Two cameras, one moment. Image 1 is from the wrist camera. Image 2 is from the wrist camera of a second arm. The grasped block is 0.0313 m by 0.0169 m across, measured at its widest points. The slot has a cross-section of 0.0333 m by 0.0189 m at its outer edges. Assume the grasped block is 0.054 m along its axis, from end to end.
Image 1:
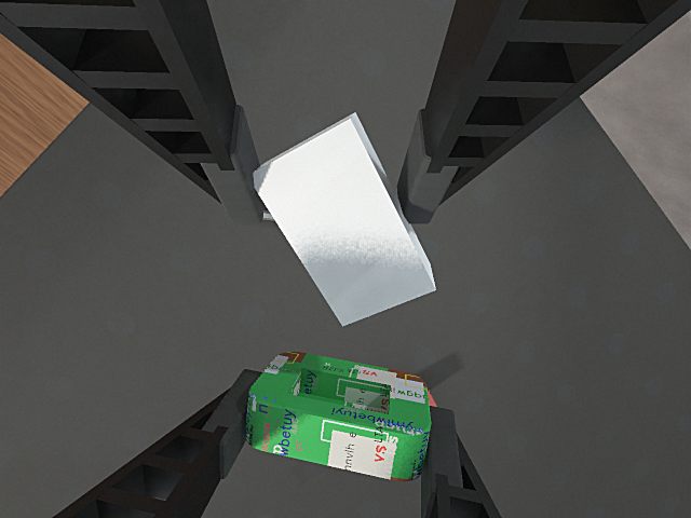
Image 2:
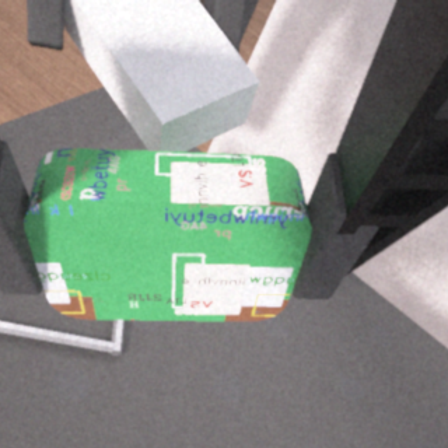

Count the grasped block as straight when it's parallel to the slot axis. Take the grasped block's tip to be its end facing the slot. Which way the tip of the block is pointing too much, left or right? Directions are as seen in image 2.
It points too much to the right.
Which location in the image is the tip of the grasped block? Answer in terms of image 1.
[387, 294]
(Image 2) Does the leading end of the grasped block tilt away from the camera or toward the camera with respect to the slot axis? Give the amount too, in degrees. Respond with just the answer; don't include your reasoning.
away, 22°
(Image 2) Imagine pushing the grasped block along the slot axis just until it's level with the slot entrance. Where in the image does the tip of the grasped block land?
[212, 212]
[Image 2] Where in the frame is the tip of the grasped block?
[207, 123]
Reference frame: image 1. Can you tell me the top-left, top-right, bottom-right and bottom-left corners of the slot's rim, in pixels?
[301, 367], [390, 385], [388, 414], [286, 393]
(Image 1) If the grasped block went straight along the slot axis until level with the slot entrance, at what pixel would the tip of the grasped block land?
[372, 395]
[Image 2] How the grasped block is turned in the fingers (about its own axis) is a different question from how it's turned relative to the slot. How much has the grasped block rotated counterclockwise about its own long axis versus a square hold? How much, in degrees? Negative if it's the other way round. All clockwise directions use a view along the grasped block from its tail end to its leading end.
-9
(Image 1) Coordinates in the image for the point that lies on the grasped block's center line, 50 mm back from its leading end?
[309, 155]
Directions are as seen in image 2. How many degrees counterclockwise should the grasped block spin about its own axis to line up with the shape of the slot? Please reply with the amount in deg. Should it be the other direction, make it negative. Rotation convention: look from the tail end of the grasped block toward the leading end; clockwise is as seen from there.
0
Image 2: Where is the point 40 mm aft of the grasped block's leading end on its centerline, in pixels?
[133, 21]
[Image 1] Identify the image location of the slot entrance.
[341, 389]
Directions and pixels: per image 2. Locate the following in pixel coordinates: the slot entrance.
[168, 210]
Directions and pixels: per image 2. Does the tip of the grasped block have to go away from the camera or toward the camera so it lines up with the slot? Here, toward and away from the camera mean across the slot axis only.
toward
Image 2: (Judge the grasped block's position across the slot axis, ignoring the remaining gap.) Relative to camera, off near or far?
Far
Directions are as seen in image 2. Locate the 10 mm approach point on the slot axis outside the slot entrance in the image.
[168, 183]
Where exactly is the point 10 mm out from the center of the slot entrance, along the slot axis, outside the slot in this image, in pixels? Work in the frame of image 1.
[345, 362]
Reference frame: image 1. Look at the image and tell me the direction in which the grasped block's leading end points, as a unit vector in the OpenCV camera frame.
[0.47, 0.81, 0.34]
